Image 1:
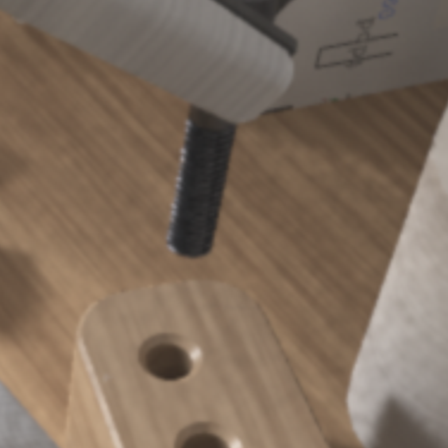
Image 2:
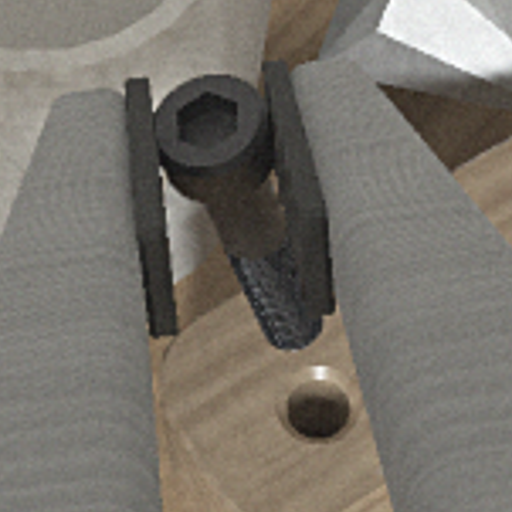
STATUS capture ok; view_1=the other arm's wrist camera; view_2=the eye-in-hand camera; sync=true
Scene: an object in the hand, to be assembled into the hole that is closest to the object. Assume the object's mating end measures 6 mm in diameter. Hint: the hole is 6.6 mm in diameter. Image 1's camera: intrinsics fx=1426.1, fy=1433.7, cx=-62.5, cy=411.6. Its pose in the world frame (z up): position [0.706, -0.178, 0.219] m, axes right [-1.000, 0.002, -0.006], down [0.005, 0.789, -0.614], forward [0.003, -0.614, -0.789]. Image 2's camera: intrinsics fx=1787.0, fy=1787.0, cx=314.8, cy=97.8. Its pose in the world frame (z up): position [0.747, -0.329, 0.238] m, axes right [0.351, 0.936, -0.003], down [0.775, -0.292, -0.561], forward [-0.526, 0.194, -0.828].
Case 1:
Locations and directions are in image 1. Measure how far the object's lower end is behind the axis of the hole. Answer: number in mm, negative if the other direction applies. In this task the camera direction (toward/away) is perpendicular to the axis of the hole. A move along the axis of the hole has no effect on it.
2
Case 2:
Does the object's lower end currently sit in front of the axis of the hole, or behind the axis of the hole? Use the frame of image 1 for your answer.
behind
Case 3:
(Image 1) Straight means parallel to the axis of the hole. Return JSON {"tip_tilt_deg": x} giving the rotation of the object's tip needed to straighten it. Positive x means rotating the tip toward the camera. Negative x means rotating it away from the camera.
{"tip_tilt_deg": -9.9}
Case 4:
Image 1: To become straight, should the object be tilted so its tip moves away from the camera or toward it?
It should be tilted so its tip moves away from the camera.
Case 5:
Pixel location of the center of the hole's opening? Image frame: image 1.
(169, 357)
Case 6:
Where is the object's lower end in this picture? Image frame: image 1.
(189, 245)
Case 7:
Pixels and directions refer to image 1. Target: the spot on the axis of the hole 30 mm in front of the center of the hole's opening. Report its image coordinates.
(200, 193)
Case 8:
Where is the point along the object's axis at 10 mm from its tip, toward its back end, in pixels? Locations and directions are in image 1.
(201, 177)
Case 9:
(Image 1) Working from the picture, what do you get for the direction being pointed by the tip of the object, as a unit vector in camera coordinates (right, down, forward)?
[-0.03, 0.74, 0.68]
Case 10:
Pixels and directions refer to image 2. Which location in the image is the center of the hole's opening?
(318, 404)
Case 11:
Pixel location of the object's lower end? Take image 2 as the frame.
(293, 323)
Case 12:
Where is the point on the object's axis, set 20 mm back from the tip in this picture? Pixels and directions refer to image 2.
(249, 219)
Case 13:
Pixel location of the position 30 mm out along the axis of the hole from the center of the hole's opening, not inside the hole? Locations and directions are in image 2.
(317, 261)
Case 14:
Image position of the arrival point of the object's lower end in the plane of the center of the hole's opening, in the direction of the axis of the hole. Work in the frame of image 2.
(295, 409)
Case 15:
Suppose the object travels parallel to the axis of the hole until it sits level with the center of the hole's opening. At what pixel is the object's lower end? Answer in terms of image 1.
(170, 344)
